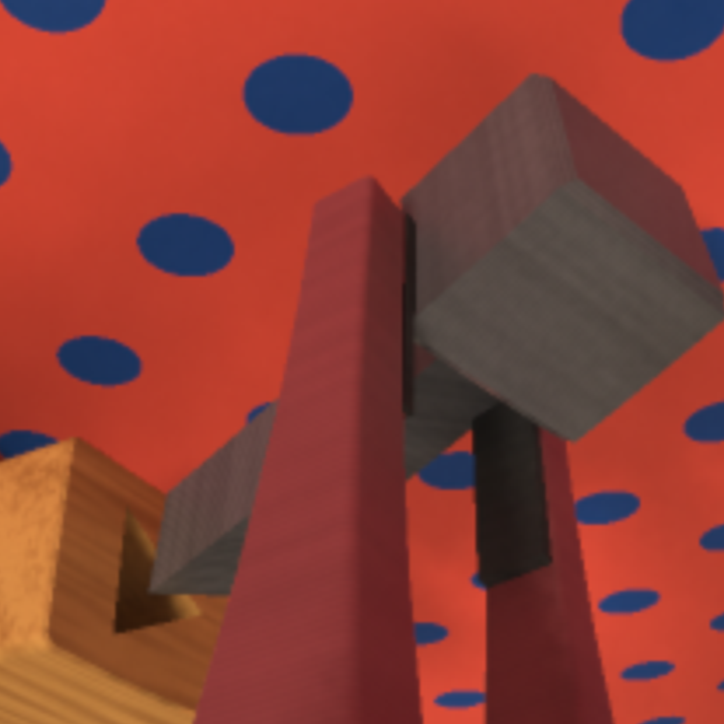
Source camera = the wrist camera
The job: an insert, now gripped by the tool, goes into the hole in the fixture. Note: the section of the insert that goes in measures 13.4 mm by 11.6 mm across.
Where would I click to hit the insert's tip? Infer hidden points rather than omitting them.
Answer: (186, 563)

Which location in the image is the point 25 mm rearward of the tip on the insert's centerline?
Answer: (356, 426)

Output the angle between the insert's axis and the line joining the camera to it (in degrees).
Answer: 49

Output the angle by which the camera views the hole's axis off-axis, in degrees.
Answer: 51

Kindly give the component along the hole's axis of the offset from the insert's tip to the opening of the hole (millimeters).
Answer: 5

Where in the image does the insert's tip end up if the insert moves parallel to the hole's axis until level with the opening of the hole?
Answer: (150, 573)

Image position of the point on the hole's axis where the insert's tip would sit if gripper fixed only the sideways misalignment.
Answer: (185, 574)

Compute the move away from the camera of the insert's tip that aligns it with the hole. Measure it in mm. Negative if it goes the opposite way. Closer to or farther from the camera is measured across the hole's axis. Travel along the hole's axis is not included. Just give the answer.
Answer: -1

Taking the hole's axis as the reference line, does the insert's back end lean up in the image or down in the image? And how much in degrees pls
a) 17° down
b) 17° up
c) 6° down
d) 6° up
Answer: b

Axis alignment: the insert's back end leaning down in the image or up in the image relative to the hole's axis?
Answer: up

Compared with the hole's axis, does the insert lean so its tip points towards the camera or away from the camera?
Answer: away

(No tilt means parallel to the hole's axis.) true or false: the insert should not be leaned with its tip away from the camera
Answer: true

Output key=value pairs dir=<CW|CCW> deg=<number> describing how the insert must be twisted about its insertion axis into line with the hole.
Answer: dir=CCW deg=13
